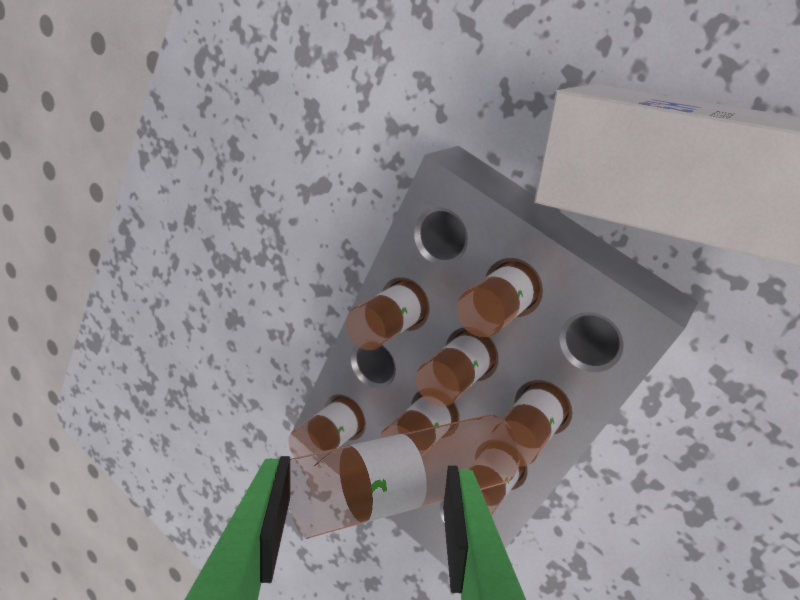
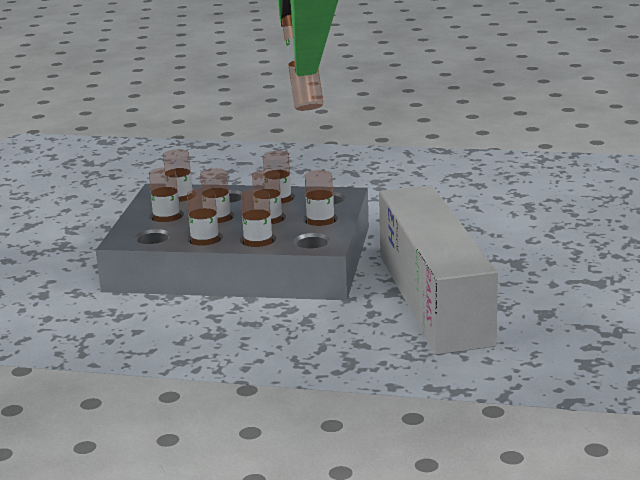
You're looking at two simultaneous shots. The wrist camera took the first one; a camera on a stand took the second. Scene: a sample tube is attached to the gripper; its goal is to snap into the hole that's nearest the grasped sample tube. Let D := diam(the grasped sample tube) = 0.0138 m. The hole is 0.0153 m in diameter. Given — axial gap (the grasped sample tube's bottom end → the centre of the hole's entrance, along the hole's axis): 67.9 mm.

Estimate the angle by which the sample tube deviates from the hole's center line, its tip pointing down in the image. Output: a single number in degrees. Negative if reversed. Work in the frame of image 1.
3

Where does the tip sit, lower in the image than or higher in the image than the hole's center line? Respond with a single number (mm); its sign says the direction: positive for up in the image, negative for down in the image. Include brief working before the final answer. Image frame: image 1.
Tip at (500, 447), hole at (590, 342)
Gap along the axis ≈ 67.9 mm
Pushed straight in, it lands at (591, 336)
Its miss has a component of 6.4 px up in the image
Scale that way ≈ 3.3 px/mm
Offset = 6.4 / 3.3 = 1.9 mm
=> 1.9

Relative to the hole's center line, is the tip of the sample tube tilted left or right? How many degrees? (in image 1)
Right, 31 degrees
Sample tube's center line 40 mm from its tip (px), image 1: (316, 493)
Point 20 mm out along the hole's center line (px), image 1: (569, 368)
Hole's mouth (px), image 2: (312, 240)
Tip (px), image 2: (309, 107)
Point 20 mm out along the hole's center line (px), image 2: (310, 202)
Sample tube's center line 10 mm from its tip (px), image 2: (306, 86)
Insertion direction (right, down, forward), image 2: [0.04, 0.91, 0.41]
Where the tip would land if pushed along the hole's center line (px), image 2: (315, 239)
